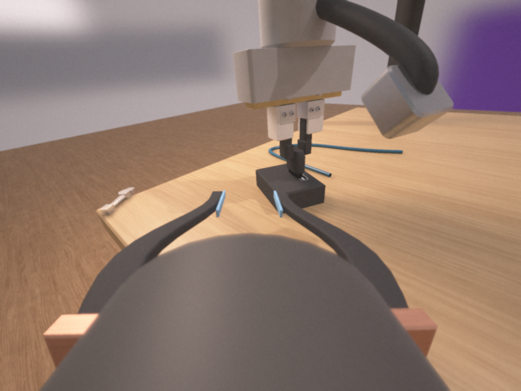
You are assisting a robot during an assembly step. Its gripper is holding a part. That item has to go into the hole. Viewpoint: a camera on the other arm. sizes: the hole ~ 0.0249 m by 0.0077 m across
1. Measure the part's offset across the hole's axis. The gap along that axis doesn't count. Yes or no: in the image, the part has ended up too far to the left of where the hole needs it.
Yes
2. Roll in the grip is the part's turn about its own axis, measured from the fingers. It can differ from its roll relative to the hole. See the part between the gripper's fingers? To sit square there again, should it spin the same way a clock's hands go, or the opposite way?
It should spin the opposite way to a clock's hands, by 9°.
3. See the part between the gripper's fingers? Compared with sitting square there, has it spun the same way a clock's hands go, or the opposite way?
It has spun the same way as a clock's hands, by 9°.
